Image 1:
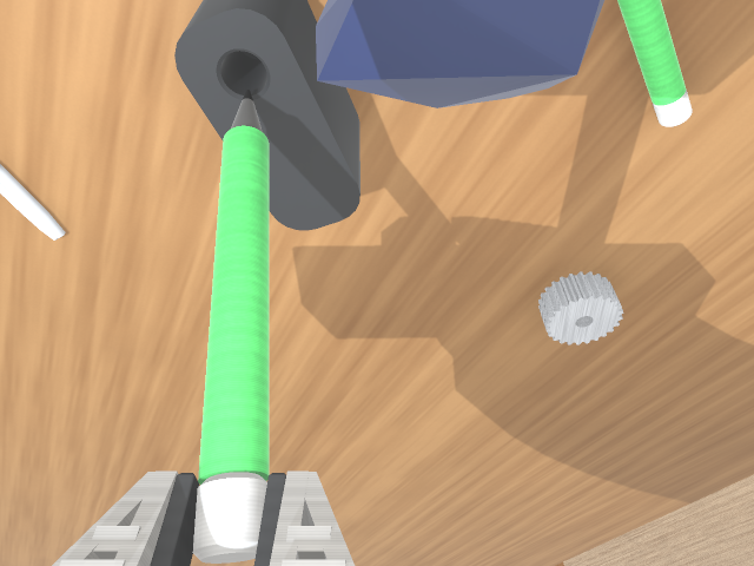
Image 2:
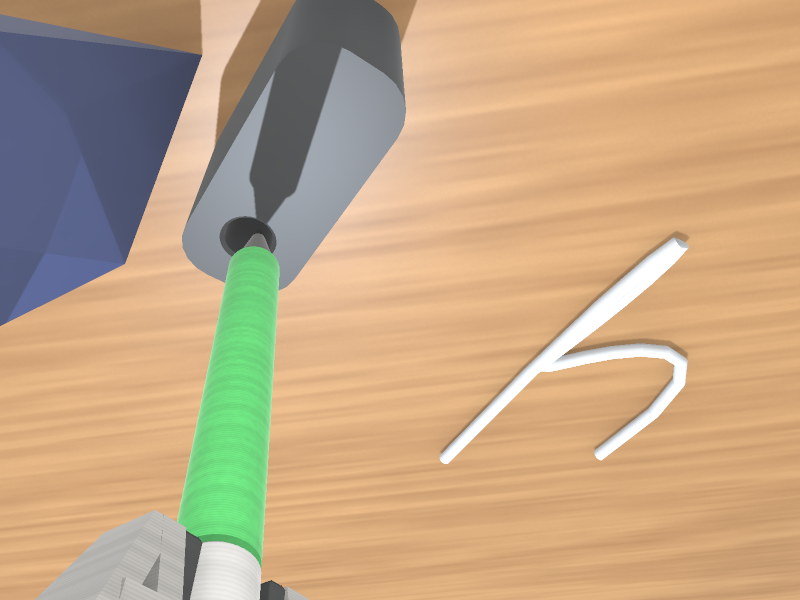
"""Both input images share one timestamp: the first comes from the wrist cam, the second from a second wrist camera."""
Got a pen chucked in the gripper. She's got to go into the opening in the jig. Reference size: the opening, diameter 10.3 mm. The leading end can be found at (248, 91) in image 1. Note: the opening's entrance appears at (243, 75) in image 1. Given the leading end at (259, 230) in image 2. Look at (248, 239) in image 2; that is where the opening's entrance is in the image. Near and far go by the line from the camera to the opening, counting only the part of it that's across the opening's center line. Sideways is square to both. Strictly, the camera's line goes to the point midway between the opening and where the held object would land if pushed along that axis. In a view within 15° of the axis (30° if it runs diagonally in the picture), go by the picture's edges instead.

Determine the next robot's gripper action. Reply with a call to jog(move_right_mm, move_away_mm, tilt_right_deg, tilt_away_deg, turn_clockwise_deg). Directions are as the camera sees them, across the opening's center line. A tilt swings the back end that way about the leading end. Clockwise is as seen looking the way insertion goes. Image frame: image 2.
jog(-1.8, 3.1, -2, 11, 0)
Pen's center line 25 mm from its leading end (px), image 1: (245, 167)
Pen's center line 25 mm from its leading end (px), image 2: (251, 286)
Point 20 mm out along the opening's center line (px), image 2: (233, 299)
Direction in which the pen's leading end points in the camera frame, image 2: [-0.12, -0.49, 0.87]
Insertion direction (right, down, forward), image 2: [-0.03, -0.63, 0.77]
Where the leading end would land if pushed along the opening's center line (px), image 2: (259, 230)
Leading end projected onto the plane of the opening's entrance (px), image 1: (248, 90)

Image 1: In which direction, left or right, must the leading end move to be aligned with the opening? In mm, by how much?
2.0 mm left

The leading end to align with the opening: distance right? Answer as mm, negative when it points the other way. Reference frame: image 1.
-2.0
